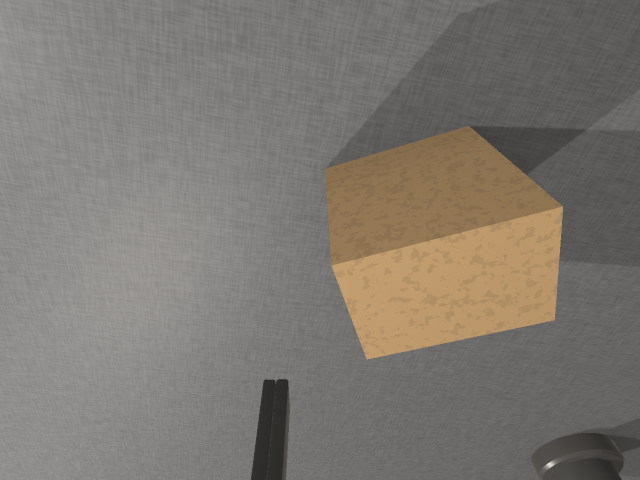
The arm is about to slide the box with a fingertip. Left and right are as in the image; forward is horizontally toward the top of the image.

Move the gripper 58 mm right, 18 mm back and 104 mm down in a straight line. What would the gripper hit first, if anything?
The box
